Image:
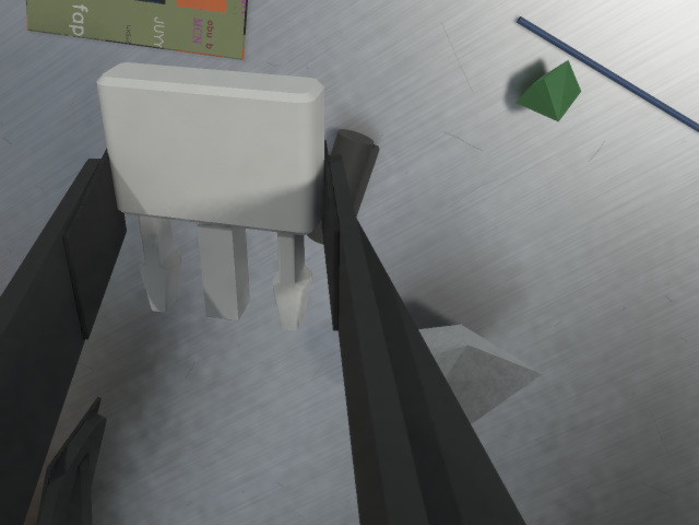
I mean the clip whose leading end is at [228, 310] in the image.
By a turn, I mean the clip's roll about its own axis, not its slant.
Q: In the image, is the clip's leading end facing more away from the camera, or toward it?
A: Away
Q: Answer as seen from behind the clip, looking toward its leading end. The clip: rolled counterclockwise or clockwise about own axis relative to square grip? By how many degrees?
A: 17° clockwise
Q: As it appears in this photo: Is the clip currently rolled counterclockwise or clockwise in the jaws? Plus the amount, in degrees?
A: 17° clockwise
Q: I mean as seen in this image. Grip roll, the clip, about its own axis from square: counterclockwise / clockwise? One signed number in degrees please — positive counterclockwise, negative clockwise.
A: -17
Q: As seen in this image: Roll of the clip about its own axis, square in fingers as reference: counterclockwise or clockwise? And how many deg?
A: 17° clockwise
